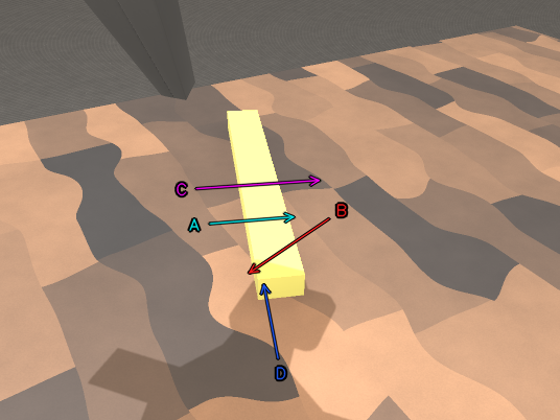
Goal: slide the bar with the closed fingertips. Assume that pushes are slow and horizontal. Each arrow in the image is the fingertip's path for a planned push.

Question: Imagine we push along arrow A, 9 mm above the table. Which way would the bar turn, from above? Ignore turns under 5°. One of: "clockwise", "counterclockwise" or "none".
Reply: counterclockwise
